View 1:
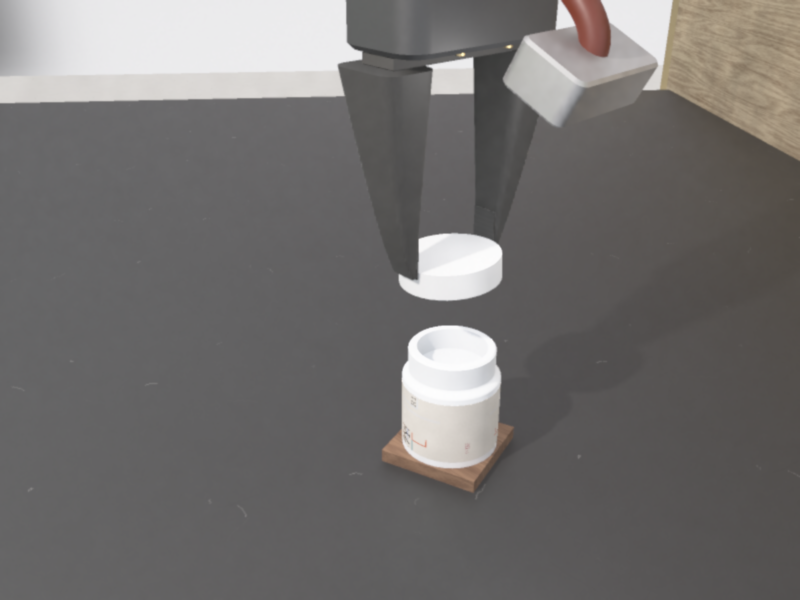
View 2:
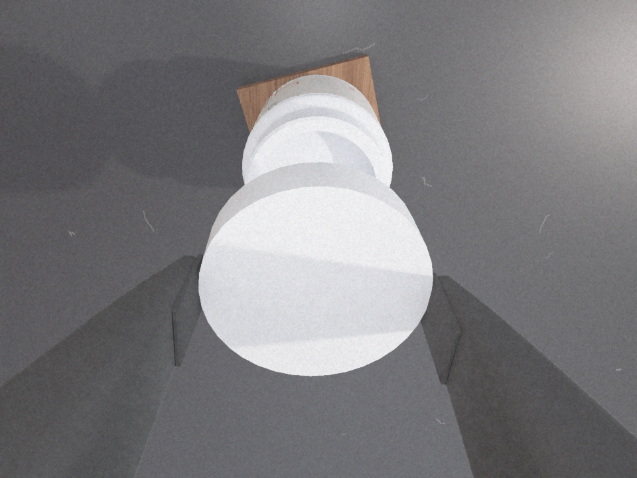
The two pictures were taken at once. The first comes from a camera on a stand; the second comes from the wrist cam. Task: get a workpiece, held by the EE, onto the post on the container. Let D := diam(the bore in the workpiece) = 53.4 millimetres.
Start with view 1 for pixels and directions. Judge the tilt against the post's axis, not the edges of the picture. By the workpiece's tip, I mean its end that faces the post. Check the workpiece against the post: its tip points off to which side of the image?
Right

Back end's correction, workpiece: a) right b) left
a

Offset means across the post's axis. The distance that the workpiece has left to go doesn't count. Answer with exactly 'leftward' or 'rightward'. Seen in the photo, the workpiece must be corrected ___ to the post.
rightward

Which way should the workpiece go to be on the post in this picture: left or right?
right

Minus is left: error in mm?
-2.5 mm

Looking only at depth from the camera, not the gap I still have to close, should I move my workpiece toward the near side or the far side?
Toward the near side.

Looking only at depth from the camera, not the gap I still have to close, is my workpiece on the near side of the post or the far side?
It's on the far side.
